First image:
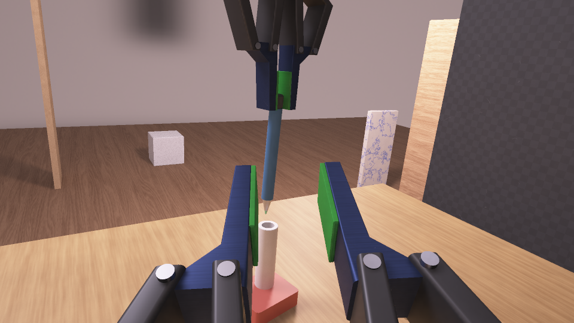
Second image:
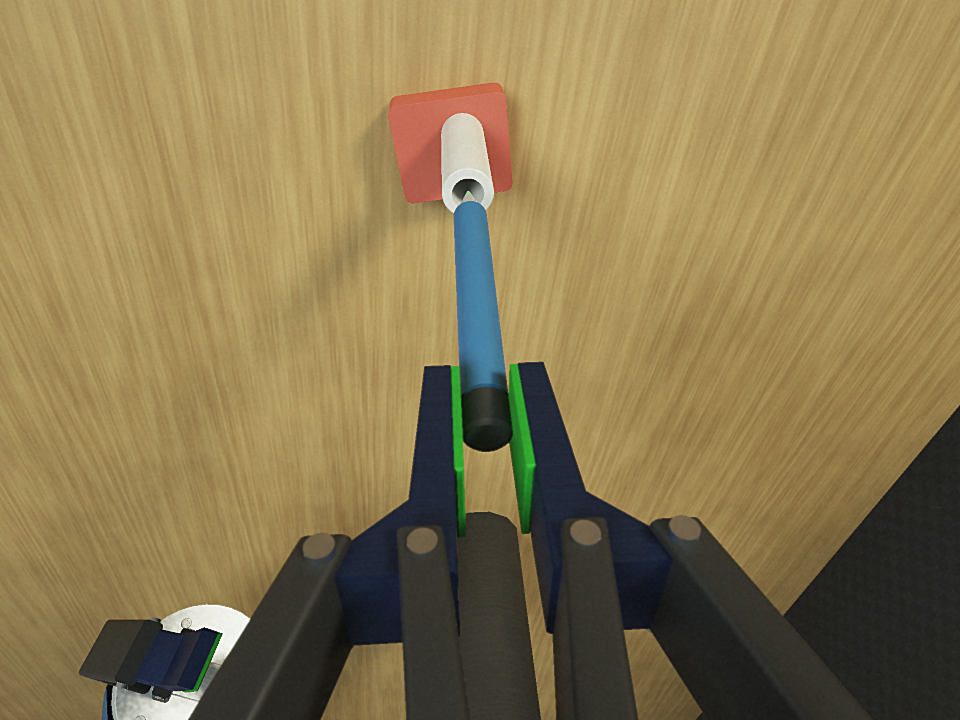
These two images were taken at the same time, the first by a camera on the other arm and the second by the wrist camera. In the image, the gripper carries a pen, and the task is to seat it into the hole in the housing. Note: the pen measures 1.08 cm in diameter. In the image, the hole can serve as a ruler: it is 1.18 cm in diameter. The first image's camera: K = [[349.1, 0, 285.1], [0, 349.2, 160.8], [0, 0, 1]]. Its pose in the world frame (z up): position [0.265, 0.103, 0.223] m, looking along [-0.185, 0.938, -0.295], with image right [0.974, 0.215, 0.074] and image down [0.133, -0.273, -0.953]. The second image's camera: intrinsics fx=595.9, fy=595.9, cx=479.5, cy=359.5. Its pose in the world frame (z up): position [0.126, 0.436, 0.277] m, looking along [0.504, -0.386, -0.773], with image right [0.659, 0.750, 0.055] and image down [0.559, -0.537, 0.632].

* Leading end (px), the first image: (265, 214)
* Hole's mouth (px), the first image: (268, 225)
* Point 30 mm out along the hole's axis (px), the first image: (270, 194)
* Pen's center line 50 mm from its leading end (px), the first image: (270, 162)
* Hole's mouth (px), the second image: (468, 194)
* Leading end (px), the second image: (468, 192)
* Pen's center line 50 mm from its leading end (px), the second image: (474, 275)
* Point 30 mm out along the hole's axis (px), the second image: (471, 232)
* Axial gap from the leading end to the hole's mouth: 9.3 mm
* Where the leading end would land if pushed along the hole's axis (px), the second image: (467, 181)
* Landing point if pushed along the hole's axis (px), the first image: (265, 223)
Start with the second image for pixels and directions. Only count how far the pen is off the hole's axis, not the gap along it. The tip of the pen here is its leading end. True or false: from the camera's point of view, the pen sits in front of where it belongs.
True
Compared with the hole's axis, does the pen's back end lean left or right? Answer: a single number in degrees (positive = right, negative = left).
0
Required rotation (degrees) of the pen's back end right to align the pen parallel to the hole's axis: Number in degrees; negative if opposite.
0
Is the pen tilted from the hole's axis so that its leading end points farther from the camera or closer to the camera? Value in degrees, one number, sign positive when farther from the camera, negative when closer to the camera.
-3
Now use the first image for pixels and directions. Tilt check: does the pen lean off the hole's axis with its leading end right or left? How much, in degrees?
Left, 2°
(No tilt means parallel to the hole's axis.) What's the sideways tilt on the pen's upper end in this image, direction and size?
Right, 2°
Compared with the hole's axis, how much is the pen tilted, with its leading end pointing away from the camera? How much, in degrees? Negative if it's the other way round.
3
